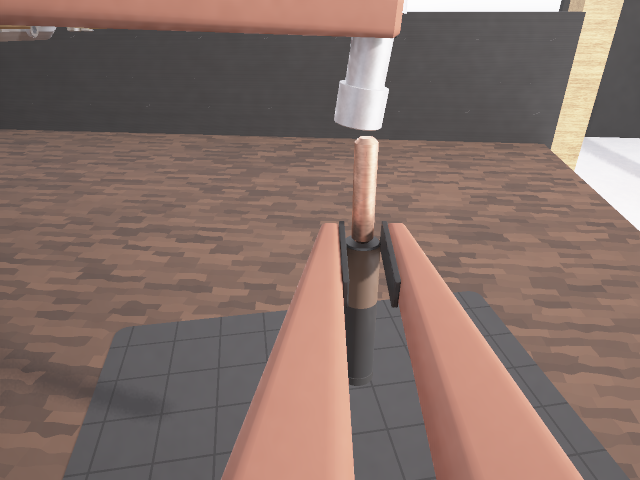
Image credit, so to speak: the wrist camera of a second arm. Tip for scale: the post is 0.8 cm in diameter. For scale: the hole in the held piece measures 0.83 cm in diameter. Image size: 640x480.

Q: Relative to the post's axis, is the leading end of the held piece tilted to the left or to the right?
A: Left
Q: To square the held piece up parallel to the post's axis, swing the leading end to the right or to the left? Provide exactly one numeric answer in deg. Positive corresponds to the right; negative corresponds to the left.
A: 8
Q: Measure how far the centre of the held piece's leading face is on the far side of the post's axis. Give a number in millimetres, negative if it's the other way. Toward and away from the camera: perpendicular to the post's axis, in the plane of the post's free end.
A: 1.6
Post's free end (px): (366,137)
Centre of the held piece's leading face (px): (357,123)
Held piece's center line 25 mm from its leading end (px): (372,41)
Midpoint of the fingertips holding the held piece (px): (398,17)
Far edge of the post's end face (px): (366,135)
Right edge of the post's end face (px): (374,137)
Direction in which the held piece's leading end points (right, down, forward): [-0.14, 0.87, 0.48]
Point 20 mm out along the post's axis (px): (369,72)
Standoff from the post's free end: 4.0 mm
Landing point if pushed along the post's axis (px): (357,136)
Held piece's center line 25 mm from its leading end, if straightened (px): (360,40)
